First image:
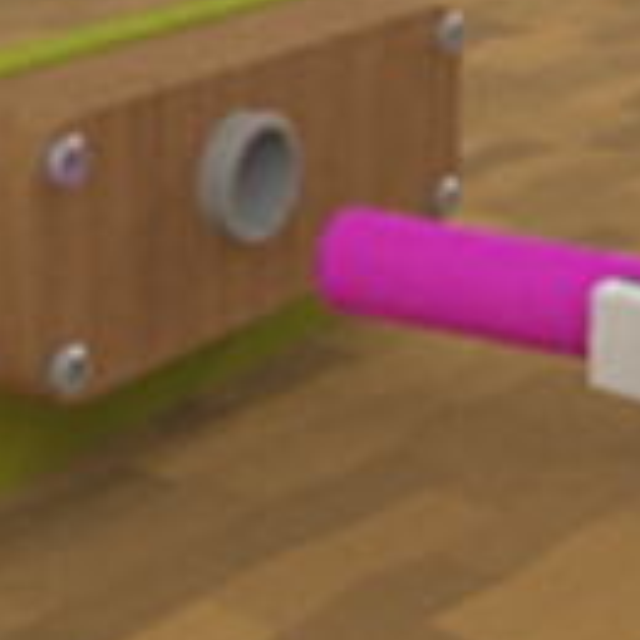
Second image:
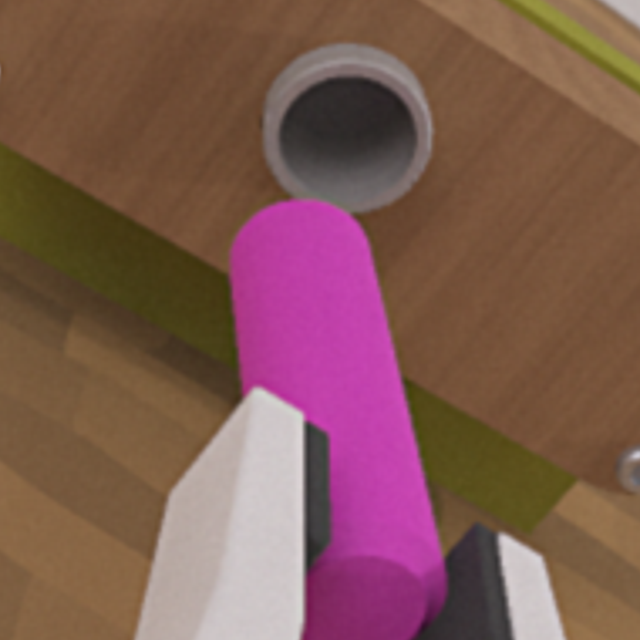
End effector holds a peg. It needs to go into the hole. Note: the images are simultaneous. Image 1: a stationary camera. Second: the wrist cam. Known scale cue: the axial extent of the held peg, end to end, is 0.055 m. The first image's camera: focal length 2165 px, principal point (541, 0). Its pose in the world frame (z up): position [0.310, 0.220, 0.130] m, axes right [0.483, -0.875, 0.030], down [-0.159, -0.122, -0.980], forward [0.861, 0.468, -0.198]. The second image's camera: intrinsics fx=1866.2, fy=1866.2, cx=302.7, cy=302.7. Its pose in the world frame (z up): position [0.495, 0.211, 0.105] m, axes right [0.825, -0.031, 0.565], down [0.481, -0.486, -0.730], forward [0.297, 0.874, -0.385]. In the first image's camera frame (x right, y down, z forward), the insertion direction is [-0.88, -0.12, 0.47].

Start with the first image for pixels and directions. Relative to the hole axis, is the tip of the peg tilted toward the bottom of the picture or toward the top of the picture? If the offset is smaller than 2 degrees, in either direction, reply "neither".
neither
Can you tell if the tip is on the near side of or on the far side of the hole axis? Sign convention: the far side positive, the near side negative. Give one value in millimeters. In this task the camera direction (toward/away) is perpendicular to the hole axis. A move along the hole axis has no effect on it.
2
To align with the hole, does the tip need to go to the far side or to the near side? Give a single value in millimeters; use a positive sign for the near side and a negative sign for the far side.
2
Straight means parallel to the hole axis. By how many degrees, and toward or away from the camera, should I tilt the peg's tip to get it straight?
3.9 degrees, away from the camera.
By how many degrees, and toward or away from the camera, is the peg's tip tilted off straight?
3.9 degrees, toward the camera.
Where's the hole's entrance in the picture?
(264, 180)
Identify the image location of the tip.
(334, 257)
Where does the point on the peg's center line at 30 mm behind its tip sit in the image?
(530, 294)
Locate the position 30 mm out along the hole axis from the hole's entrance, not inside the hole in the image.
(447, 216)
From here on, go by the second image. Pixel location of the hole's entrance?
(347, 140)
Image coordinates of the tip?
(298, 252)
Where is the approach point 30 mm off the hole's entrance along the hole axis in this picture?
(364, 272)
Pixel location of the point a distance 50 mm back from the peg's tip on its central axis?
(351, 564)
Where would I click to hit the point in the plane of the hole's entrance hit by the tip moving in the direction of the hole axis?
(295, 199)
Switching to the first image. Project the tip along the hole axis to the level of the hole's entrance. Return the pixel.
(261, 242)
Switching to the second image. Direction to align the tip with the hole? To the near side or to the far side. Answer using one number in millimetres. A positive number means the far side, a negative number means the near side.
-6
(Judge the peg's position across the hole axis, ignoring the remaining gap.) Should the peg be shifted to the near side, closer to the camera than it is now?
Yes
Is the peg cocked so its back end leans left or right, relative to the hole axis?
right
